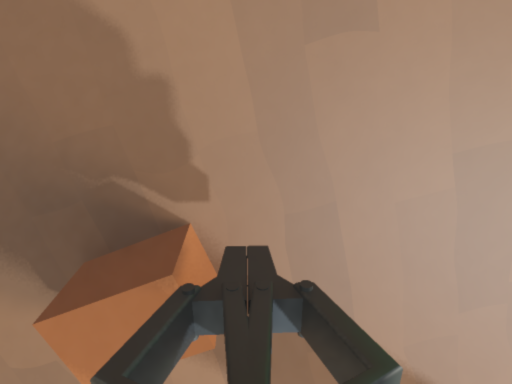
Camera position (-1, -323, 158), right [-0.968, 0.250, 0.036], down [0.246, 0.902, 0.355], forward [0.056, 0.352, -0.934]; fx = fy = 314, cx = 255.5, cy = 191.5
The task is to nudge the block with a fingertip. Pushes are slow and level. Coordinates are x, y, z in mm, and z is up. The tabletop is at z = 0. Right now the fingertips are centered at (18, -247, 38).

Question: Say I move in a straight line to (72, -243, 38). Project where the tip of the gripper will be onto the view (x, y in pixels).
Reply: (135, 295)

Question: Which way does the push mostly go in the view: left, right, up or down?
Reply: left

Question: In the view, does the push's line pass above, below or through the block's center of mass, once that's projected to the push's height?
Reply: Above it

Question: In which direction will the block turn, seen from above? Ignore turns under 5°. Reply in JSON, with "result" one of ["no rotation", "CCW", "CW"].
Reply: {"result": "CCW"}

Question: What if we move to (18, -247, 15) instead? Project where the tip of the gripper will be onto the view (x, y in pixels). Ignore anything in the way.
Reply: (246, 235)

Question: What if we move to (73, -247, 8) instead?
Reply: (148, 253)
